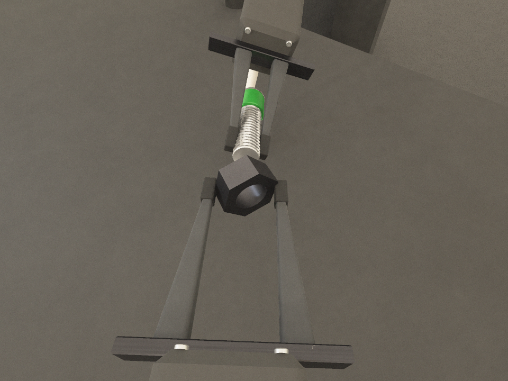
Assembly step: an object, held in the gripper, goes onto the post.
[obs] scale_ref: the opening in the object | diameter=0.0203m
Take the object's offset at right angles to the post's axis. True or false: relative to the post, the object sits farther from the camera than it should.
False
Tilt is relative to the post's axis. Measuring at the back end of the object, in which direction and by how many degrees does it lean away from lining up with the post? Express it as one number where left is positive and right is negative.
-28°
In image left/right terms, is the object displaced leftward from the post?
Yes
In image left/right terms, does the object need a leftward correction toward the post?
No
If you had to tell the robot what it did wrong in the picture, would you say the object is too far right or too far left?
I'd say it's too far left.
